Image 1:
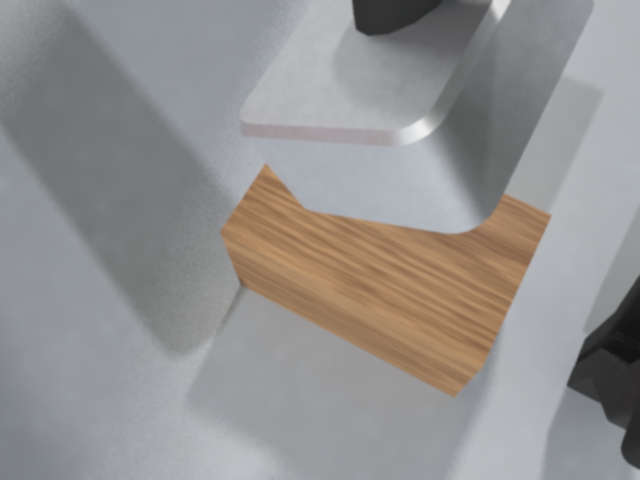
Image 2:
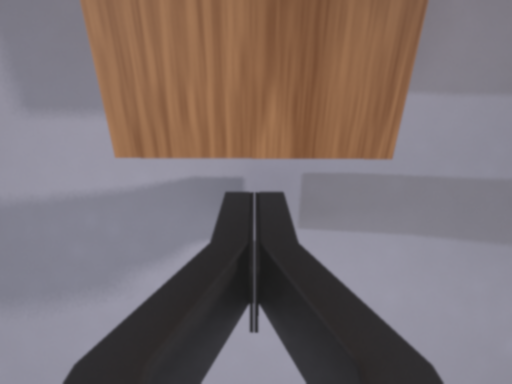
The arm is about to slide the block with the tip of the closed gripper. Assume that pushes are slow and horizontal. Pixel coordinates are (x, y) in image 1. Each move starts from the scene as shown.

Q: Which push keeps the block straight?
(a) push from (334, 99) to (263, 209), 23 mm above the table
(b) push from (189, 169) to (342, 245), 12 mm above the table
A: (b)
